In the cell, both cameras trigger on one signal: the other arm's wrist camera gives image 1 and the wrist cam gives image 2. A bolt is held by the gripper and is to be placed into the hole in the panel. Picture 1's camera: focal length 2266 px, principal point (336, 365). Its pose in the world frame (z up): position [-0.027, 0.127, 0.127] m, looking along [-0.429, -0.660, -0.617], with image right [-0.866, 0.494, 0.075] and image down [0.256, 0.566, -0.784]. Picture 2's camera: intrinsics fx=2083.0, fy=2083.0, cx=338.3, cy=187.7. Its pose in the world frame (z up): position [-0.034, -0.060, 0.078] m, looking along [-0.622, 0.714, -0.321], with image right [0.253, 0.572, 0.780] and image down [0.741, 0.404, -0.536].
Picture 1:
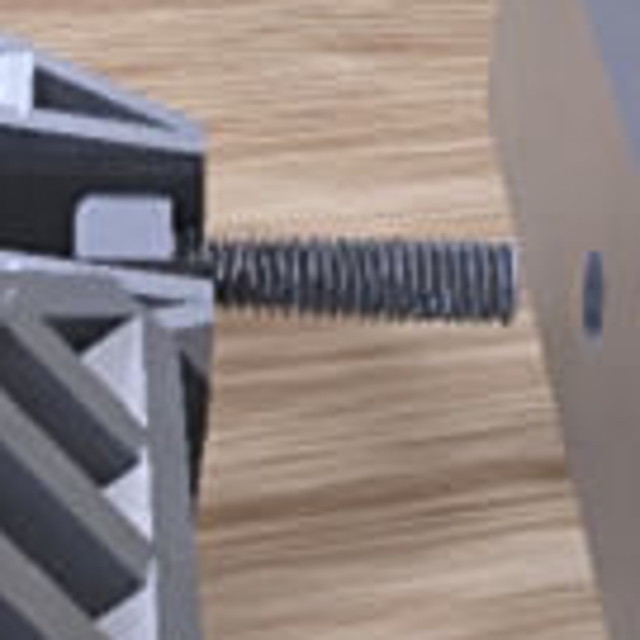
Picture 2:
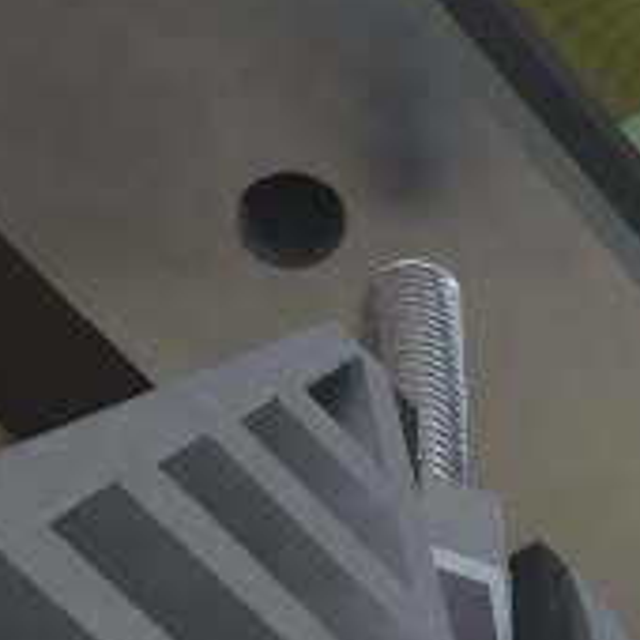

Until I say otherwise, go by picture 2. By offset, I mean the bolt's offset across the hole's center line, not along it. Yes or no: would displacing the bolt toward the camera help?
Yes
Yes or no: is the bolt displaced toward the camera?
No
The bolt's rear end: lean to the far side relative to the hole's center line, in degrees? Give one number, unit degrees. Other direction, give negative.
-1
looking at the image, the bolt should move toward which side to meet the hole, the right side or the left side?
the left side
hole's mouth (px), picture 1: (593, 297)
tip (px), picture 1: (512, 283)
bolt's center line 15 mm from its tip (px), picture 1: (287, 276)
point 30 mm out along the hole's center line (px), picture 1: (163, 289)
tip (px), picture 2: (412, 300)
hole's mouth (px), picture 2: (290, 221)
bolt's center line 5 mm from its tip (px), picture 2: (411, 348)
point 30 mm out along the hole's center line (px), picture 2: (266, 540)
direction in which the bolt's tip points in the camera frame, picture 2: [0.04, -0.48, 0.88]
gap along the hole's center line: 0.70 cm
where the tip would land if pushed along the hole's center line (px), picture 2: (410, 237)
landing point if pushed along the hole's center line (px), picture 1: (616, 285)
